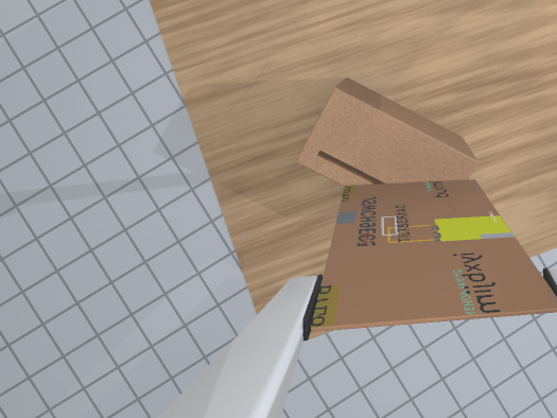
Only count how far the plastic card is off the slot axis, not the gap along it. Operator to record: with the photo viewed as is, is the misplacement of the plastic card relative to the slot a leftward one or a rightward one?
Rightward
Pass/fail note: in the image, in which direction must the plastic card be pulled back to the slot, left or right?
Left
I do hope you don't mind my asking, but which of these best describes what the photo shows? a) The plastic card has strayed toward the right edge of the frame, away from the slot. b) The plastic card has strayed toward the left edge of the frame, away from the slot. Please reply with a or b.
a
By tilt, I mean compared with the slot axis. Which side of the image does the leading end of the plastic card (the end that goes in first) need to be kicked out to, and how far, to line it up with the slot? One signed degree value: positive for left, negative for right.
-2°
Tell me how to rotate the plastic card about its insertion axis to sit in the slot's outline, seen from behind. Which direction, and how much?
Clockwise, 29 degrees
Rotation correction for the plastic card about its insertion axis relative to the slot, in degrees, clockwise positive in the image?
+29
